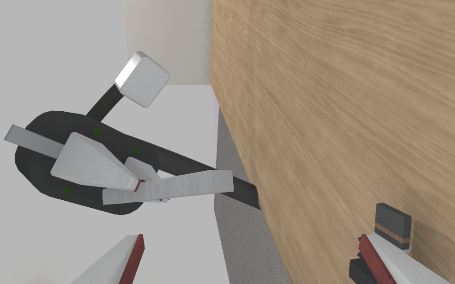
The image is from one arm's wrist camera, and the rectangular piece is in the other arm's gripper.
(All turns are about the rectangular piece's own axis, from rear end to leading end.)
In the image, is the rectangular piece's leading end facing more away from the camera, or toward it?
toward
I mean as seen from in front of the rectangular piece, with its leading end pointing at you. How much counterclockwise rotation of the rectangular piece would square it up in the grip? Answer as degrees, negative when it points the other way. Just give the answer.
-19
